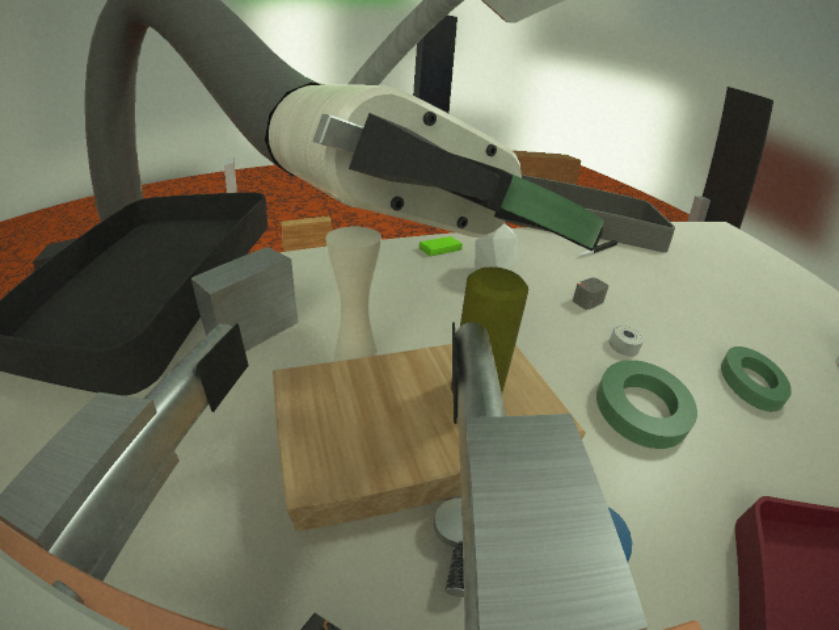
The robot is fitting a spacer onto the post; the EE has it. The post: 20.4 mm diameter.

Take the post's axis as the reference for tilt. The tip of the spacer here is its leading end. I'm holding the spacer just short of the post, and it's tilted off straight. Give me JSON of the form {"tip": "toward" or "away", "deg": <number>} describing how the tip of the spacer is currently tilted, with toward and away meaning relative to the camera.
{"tip": "toward", "deg": 17}
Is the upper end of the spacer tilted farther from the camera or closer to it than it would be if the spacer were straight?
farther
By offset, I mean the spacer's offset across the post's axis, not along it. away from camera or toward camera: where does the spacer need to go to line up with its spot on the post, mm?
toward camera, 5.4 mm
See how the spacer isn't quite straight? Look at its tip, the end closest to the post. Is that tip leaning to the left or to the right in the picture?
Left
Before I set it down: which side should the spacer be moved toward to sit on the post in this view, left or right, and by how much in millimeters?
Left, 1.0 millimeters
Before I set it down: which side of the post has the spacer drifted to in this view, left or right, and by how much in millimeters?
Right, 1.0 millimeters
